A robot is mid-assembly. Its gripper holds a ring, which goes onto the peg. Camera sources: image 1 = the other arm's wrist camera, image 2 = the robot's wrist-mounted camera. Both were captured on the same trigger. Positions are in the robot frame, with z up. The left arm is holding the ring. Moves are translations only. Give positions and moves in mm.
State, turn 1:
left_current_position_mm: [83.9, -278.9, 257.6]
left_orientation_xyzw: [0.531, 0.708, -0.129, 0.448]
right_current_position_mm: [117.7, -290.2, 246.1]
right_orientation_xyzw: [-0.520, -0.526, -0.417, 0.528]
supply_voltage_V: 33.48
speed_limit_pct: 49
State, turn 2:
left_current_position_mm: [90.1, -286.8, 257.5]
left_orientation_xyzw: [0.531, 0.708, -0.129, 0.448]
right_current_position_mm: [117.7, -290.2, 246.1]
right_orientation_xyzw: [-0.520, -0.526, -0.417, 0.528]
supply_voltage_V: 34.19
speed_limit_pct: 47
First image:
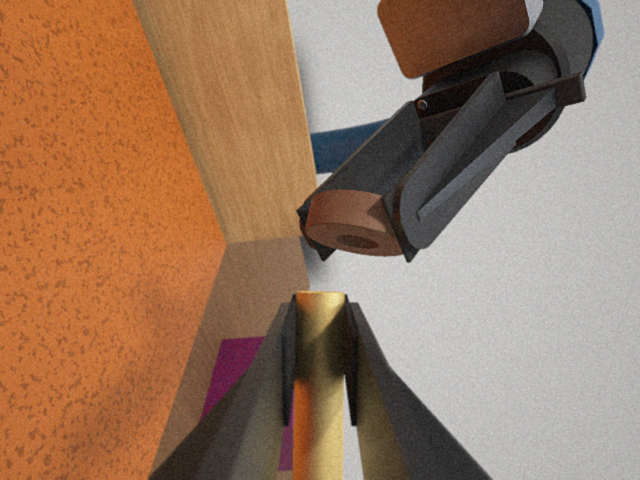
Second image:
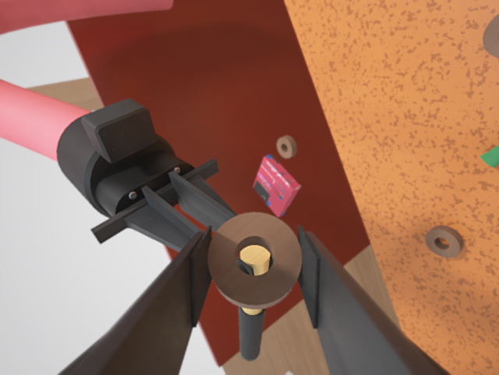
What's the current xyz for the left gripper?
[90.1, -286.8, 257.5]
